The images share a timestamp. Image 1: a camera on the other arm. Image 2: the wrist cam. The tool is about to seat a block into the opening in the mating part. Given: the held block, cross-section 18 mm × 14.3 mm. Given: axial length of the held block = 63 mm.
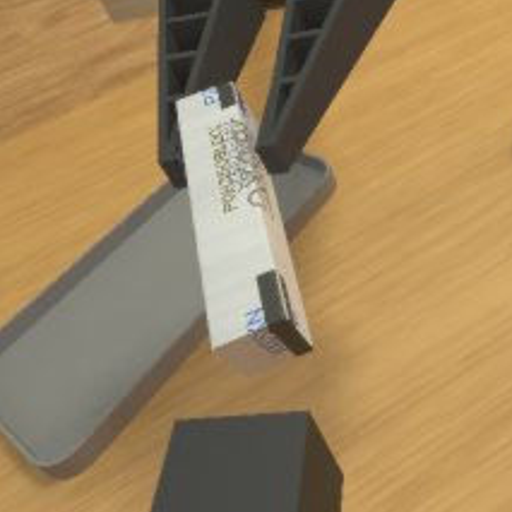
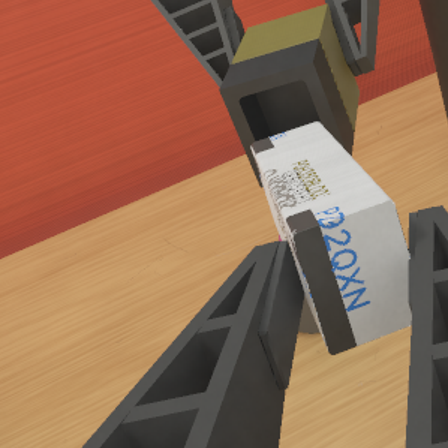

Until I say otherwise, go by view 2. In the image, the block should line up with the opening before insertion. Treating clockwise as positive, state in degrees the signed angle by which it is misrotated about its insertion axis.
+3°
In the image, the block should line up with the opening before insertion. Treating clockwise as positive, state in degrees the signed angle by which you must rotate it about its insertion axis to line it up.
-3°
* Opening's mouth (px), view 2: [286, 126]
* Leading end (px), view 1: [265, 349]
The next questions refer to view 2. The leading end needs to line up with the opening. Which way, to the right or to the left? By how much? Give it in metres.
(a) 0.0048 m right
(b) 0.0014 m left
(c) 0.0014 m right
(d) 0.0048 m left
d
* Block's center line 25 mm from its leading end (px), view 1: [243, 239]
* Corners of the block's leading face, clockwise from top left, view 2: [249, 143], [319, 120], [345, 204], [276, 228]
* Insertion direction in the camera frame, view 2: [-0.01, -0.37, 0.93]
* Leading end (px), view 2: [298, 174]
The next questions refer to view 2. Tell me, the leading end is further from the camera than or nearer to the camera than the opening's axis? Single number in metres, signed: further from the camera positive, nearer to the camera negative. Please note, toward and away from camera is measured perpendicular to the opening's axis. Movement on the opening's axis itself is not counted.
0.0000
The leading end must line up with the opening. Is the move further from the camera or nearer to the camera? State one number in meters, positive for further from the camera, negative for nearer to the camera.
0.0000
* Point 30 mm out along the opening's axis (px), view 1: [291, 289]
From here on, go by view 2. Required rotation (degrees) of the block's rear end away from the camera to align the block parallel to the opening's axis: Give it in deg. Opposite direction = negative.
19
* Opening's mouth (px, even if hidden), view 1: [264, 449]
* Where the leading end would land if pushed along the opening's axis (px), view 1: [245, 457]
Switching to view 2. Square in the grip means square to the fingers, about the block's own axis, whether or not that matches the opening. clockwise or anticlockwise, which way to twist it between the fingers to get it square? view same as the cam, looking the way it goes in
clockwise
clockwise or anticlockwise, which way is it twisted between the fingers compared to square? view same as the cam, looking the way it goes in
anticlockwise
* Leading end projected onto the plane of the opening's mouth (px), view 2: [307, 132]
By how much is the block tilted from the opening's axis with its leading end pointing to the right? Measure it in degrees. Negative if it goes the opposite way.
-10
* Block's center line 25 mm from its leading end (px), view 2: [318, 206]
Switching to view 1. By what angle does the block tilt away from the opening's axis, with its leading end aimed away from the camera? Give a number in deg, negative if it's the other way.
3
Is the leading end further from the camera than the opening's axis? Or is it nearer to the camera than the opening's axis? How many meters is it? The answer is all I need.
0.0039 m further
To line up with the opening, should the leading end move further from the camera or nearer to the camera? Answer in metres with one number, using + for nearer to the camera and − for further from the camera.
0.0039
